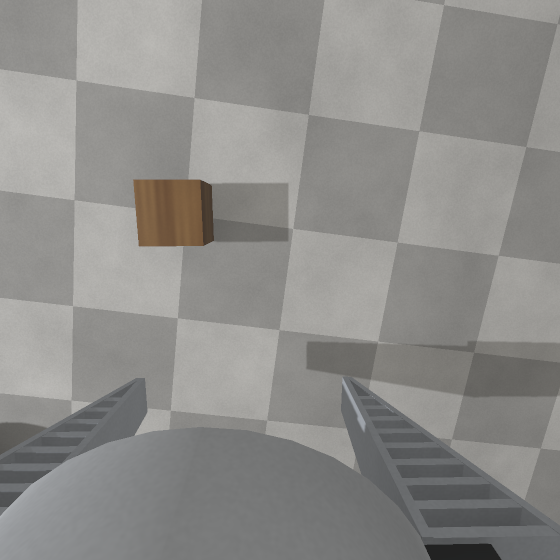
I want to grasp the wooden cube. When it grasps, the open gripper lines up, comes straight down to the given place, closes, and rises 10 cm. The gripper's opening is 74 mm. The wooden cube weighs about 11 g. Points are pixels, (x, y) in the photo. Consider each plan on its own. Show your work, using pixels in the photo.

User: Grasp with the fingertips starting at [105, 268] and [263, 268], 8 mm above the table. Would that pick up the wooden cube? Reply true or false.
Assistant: Way in: clear.
Between the pads: nothing. They close 5 mm to the side of it.
Answer: false

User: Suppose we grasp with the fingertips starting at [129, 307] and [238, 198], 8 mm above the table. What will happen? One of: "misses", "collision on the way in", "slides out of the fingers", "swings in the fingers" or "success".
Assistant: Way in: clear.
The fingers overlap it by 19 mm from their tips.
They meet a corner or a slope.
That's too steep for friction to hold.
Answer: slides out of the fingers

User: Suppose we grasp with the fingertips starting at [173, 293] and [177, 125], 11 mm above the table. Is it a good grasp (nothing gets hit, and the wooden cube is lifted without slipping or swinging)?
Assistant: Way in: clear.
The fingers overlap it by 16 mm from their tips.
Width at the pads: 27 mm
Once gripped, the pads press on it head-on.
Weight: about 11 g
Center of mass: [177, 213], 2 mm horizontally from the middle of where it's gripped
The pads can hold that.
Answer: Yes
